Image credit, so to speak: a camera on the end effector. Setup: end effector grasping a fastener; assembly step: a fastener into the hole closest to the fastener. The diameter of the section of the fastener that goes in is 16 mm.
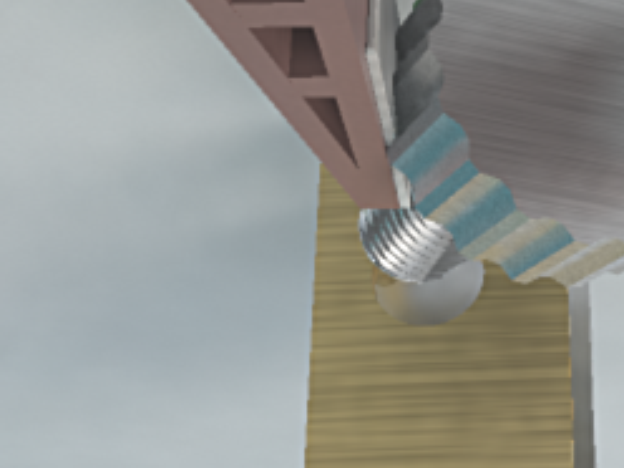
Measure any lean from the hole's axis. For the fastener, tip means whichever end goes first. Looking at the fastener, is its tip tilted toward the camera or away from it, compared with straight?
away

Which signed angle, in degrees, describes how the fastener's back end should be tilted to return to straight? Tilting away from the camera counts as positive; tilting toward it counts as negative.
+17°

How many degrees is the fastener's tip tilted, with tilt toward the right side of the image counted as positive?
-24°

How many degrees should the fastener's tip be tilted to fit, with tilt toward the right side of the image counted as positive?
24°
